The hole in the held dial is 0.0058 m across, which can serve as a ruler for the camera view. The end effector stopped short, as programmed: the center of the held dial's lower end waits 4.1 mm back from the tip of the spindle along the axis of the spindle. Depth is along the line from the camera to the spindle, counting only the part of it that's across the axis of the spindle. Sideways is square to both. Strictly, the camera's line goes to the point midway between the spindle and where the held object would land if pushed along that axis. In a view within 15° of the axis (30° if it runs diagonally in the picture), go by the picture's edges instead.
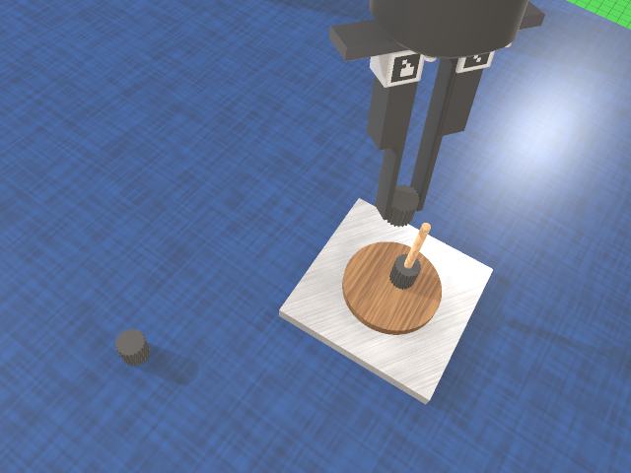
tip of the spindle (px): [426, 226]
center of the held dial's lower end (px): [398, 213]
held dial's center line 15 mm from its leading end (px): [402, 201]
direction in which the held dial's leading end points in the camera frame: [-0.03, 0.44, 0.90]
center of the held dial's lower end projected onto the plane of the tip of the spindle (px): [396, 217]
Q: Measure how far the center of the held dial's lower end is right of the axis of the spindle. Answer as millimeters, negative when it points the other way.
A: -17.9
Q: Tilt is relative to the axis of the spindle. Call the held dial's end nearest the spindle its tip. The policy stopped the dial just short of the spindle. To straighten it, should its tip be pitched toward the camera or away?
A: Its tip should be pitched toward the camera.
